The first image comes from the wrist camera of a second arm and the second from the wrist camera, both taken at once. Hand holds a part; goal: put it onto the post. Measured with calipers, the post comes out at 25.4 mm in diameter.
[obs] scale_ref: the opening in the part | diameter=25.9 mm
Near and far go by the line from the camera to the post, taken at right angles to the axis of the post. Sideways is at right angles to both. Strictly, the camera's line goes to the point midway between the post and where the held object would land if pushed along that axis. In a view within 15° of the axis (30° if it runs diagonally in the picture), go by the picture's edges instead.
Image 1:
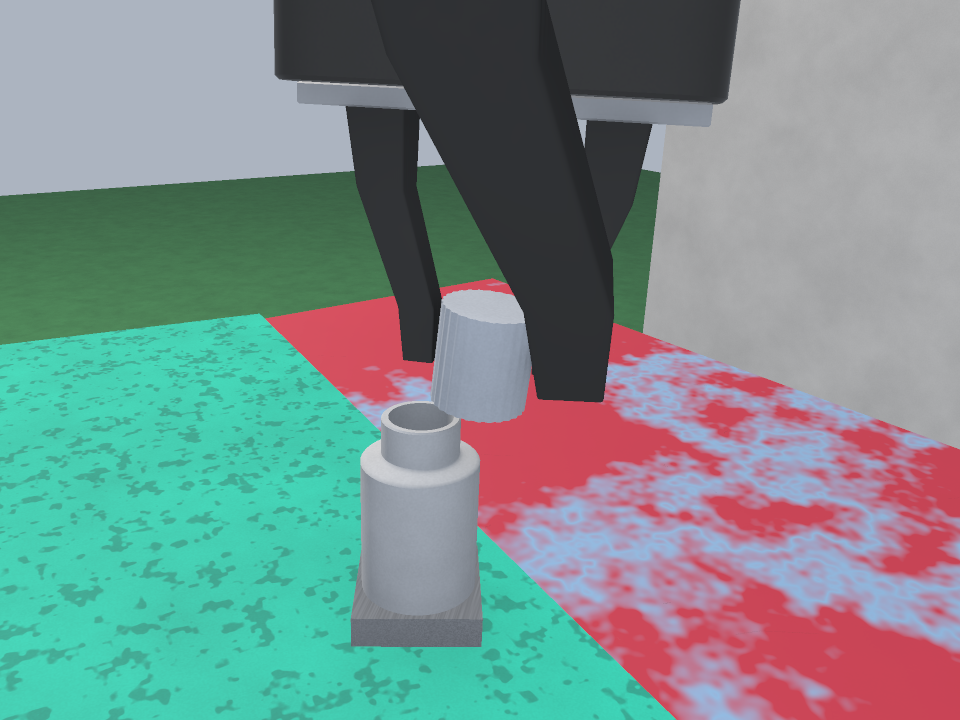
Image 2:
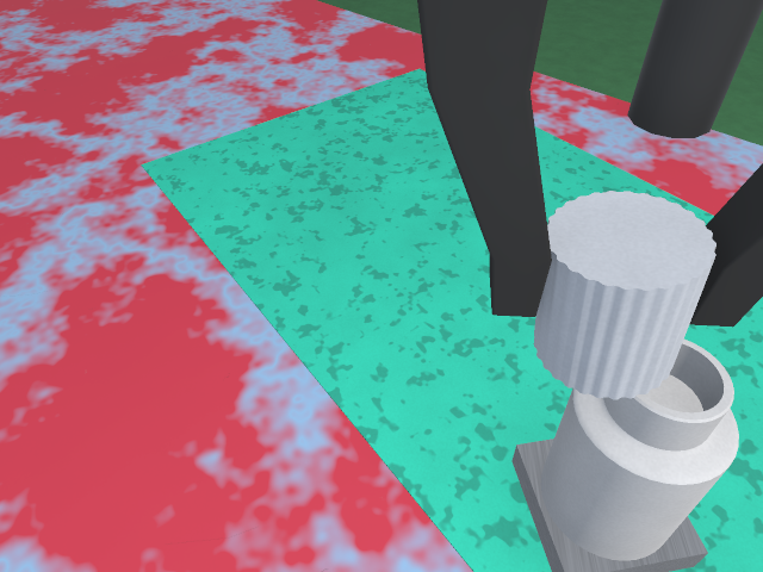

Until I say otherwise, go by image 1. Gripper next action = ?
Swing the part's upper end 5° left, pivoting on its leading end. Shift the part 17.6 mm left and 4.9 mm farther from the camera. Then guide it straight on.
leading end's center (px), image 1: (477, 400)
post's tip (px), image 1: (421, 416)
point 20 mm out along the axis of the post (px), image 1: (422, 357)
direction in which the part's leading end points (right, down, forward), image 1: [-0.13, 0.92, 0.38]
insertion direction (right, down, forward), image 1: [-0.04, 0.93, 0.36]
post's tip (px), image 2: (674, 373)
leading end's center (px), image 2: (601, 344)
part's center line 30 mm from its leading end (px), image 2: (626, 240)
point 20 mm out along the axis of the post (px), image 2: (708, 315)
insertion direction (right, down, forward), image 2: [0.02, 0.72, 0.70]
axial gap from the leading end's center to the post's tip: 8.0 mm
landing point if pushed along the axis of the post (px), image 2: (592, 366)
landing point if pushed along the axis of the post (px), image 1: (476, 424)
